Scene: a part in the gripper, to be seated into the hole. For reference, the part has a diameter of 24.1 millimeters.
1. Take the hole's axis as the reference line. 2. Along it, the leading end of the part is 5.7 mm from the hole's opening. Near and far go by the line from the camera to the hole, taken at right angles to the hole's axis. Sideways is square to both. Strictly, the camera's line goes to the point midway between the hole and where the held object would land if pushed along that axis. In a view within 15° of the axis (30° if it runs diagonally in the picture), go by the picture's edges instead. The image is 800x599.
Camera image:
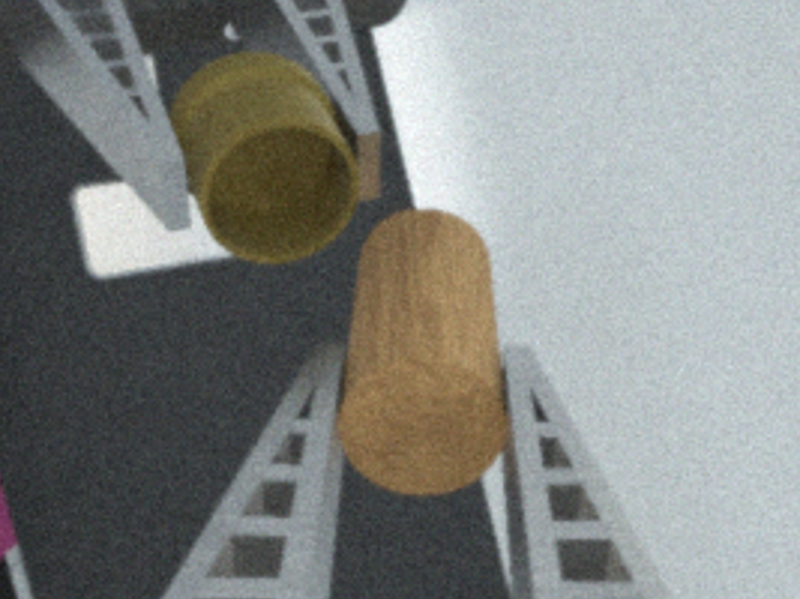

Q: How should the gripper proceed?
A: Swing the part's rear end 15° right and 15° away from the camera, pivoting on its tip. Move the part 1.6 cm left and 2.5 cm towards the camera. Then guide it straight in.
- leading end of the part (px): (425, 268)
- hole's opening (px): (281, 194)
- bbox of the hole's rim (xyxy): [207, 127, 351, 257]
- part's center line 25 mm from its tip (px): (424, 338)
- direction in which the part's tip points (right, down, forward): [-0.01, -0.53, 0.85]
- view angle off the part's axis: 27°
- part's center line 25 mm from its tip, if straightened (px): (475, 350)
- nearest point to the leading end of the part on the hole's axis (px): (289, 212)
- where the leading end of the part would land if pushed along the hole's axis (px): (414, 251)
